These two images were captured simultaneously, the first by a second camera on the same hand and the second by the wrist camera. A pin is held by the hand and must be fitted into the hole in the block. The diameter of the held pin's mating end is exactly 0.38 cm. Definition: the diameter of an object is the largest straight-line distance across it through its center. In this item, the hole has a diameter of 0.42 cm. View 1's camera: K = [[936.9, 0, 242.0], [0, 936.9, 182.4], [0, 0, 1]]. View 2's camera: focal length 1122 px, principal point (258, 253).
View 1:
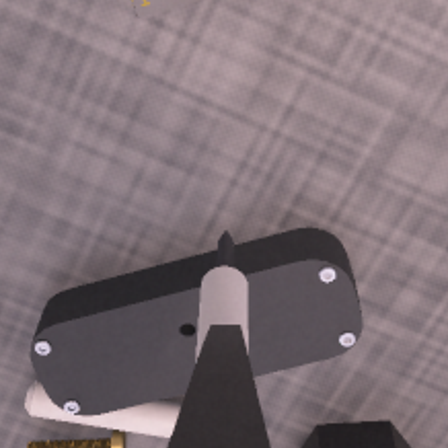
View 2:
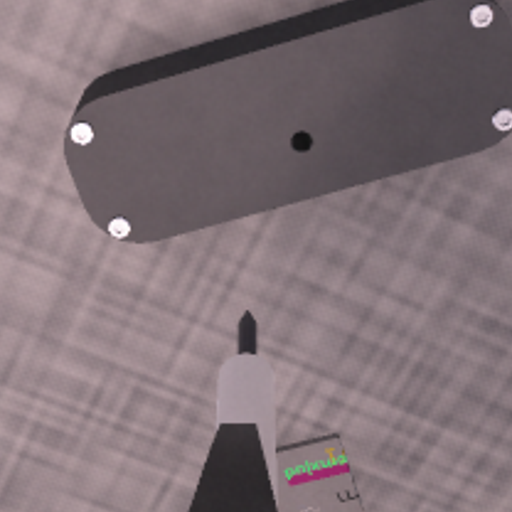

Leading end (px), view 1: (226, 230)
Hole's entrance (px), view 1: (187, 330)
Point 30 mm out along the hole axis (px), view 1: (180, 404)
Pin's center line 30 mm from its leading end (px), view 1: (224, 299)
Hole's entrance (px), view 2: (301, 142)
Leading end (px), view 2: (247, 311)
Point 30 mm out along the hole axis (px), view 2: (307, 204)
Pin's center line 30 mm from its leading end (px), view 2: (246, 393)
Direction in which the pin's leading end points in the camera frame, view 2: [0.00, -0.45, 0.89]
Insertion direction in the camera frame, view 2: [0.00, -0.45, 0.89]
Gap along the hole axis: 7 mm
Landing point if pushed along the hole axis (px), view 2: (247, 295)
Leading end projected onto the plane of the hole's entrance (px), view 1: (226, 218)

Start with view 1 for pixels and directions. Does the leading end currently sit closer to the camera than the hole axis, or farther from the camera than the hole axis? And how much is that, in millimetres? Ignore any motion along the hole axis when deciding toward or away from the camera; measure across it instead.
Closer, 35 mm

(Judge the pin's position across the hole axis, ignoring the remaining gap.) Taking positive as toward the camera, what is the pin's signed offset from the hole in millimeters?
+35 mm

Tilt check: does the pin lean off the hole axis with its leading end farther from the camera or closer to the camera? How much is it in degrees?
0 degrees
